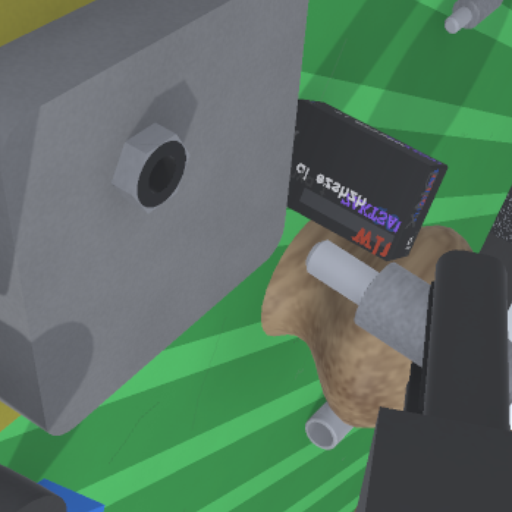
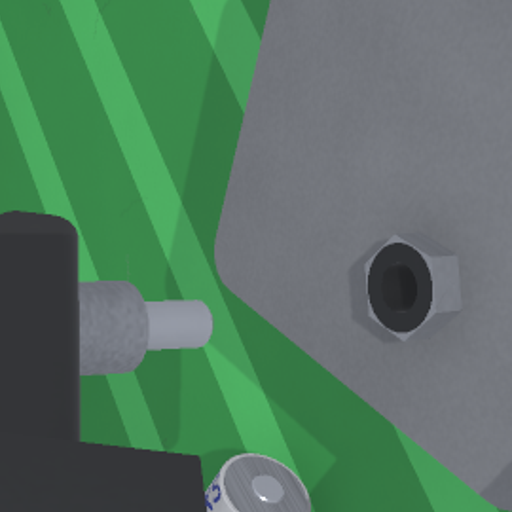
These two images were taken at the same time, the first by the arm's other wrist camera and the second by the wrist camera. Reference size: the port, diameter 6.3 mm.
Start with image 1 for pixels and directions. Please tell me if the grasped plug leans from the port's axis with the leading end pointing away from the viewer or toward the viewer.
toward

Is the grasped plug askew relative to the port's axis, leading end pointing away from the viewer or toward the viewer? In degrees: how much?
2 degrees toward

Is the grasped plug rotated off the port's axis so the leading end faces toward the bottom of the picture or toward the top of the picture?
up

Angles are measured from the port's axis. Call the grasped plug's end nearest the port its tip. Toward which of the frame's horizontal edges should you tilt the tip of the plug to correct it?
Toward the bottom edge

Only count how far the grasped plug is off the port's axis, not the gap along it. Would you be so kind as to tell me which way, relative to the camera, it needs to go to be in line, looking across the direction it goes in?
Away from the camera

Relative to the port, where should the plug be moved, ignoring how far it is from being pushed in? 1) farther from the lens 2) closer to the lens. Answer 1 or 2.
1
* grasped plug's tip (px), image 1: (313,253)
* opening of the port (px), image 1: (162,174)
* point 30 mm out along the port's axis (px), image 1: (322,264)
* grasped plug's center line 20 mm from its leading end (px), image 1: (428,327)
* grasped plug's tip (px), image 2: (203,323)
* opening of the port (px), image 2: (399,287)
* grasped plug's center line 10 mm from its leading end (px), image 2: (130,326)
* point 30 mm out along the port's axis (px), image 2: (193,307)
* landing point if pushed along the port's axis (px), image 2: (398,303)
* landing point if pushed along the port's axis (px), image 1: (158,166)

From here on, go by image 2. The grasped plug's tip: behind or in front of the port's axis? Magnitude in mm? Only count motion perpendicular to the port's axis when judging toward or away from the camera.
0.4 mm behind

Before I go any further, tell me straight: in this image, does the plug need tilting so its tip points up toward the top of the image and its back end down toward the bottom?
Yes

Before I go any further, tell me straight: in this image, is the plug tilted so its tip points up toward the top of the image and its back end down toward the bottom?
No
